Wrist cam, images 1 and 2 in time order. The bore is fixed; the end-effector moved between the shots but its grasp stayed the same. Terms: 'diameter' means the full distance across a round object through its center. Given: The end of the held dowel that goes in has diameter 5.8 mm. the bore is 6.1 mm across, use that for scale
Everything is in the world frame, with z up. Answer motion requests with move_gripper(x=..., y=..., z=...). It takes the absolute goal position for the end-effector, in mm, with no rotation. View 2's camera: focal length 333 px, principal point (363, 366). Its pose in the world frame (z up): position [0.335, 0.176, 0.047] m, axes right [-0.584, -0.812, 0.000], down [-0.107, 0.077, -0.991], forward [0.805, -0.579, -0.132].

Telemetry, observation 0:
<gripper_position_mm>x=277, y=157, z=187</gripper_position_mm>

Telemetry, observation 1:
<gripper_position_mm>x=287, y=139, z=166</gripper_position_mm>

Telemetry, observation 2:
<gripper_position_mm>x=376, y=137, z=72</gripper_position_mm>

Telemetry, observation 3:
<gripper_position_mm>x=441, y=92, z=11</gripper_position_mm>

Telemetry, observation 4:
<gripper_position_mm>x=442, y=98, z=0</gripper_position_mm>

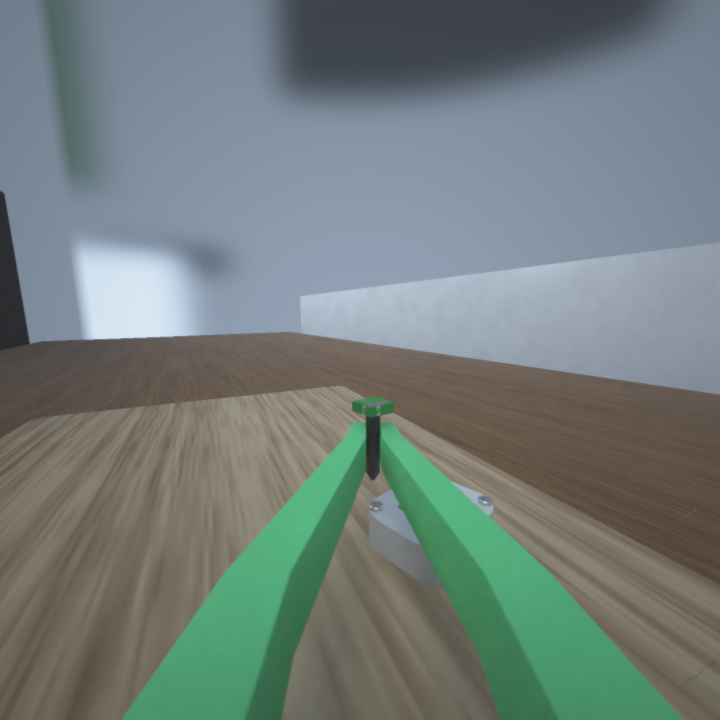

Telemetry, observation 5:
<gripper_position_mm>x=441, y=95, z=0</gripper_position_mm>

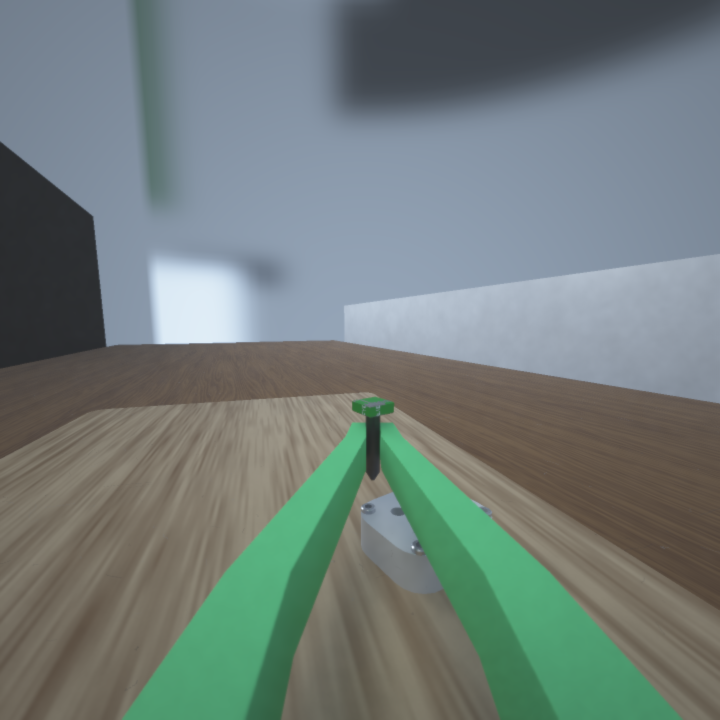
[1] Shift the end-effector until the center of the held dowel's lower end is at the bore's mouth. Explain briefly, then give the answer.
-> Now at x=441, y=95, z=0
Move by x=-7, y=-7, z=-13
x: 441 - 7 = 434
y: 95 - 7 = 88
z: 0 - 13 = -13
Answer: move_gripper(x=434, y=88, z=-13)
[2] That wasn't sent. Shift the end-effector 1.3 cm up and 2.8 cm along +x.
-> move_gripper(x=469, y=95, z=13)
